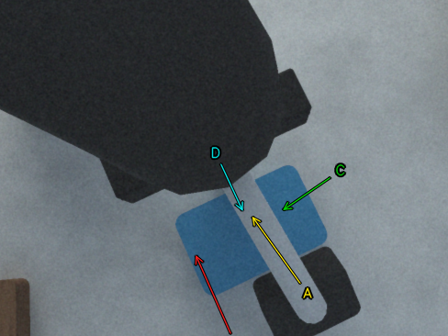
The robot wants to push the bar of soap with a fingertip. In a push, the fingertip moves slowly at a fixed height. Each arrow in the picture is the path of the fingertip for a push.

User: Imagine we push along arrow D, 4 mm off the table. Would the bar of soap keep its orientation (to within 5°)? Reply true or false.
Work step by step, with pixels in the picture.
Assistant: The push goes from (220, 164) to (242, 209).
In the picture, it goes mostly down.
The center of mass is at (251, 229).
The push's line passes through the center of mass.
Pushing down, through the center of mass, slides it with almost no turn.
Answer: true
